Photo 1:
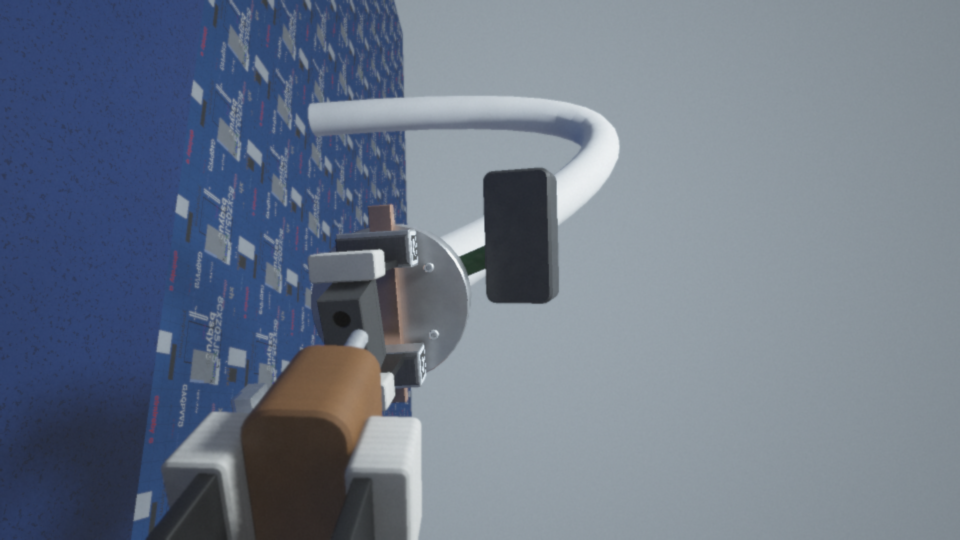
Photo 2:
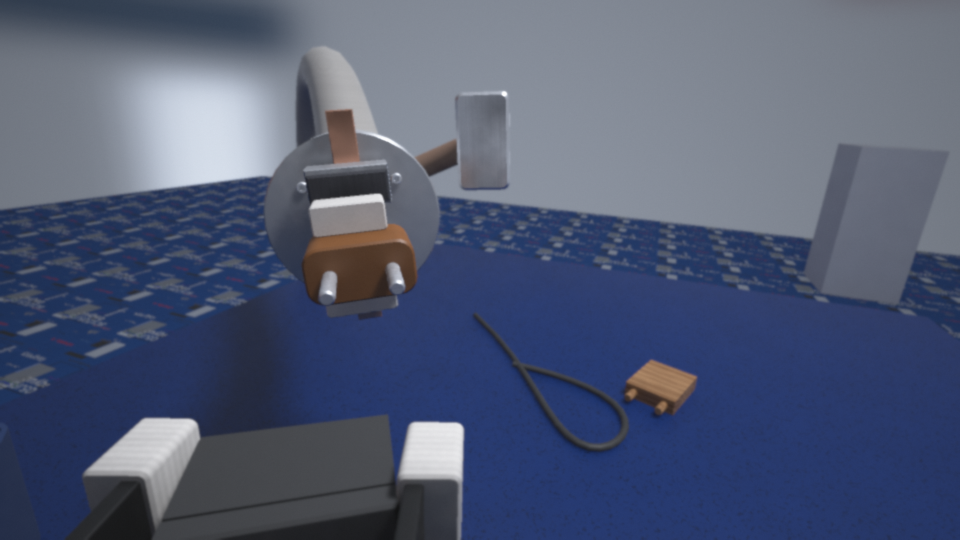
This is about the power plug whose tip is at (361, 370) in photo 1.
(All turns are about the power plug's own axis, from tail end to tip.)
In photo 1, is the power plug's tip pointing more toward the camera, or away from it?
Away

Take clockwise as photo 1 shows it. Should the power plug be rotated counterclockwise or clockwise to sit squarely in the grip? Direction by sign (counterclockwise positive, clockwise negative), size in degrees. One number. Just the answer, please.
0.0
